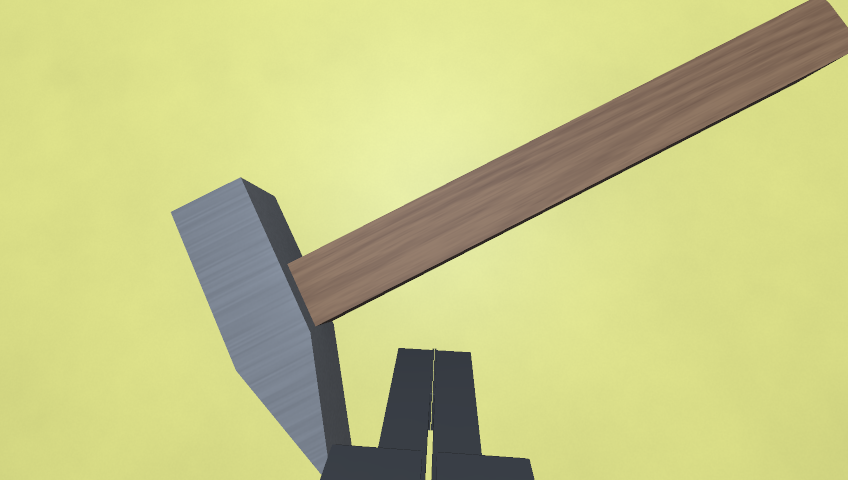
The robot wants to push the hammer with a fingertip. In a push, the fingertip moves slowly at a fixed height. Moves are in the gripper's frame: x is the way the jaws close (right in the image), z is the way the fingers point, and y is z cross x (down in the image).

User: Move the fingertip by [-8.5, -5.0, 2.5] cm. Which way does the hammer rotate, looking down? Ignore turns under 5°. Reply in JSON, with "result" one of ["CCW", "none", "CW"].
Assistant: {"result": "CCW"}
